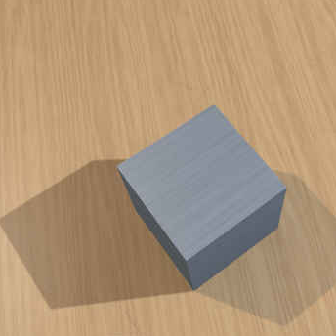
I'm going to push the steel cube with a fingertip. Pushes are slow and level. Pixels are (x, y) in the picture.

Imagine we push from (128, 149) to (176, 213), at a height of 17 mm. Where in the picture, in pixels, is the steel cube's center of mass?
(203, 199)

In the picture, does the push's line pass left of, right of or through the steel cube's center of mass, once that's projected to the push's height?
Left of it

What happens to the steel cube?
It slides, and turns counterclockwise by about 20° (seen from above).
